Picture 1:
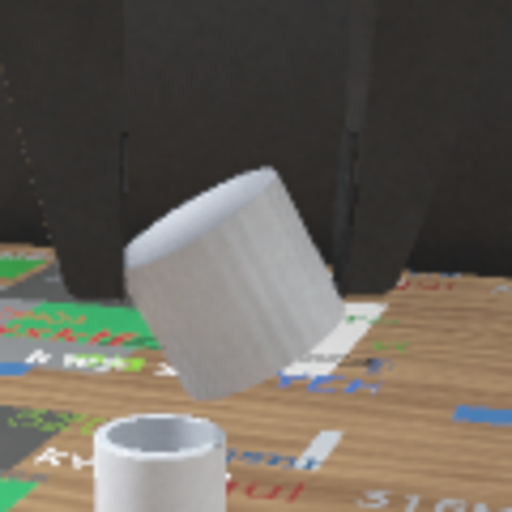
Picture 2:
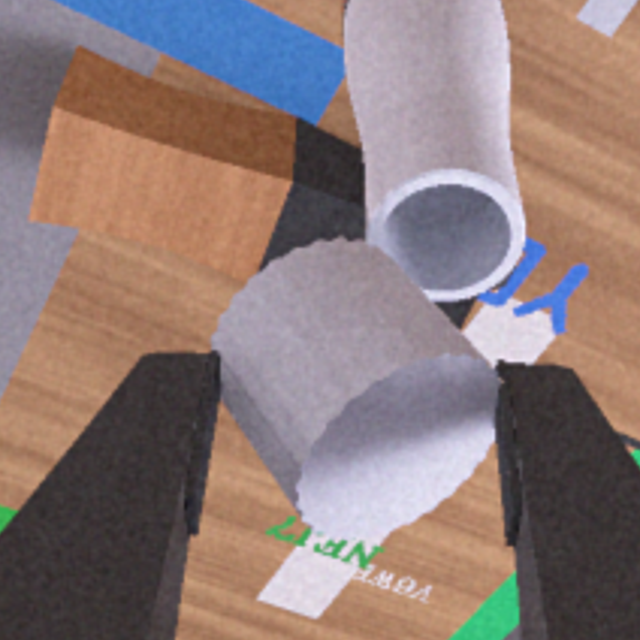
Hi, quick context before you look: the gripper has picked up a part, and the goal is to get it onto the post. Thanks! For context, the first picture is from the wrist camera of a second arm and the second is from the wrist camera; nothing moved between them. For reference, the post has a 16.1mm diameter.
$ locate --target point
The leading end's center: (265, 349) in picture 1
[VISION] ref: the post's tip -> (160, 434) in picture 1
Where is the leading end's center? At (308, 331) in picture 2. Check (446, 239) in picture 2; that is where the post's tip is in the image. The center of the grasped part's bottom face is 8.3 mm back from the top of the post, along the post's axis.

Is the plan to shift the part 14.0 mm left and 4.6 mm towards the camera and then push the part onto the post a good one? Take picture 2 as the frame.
Not yet. That move goes the wrong way. Tilt the part's back end 29° left and 5° towards the camera, pivoting on its leading end. Shift the part 14.0 mm right and 4.6 mm towards the camera. Then slide it straight on.
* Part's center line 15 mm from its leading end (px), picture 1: (206, 242)
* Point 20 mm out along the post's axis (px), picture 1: (160, 267)
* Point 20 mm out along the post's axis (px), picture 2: (460, 369)
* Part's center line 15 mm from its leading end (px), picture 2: (386, 428)
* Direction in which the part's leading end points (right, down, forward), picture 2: [-0.50, -0.61, 0.62]
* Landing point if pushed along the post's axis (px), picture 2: (310, 280)
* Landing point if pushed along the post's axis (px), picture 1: (262, 415)
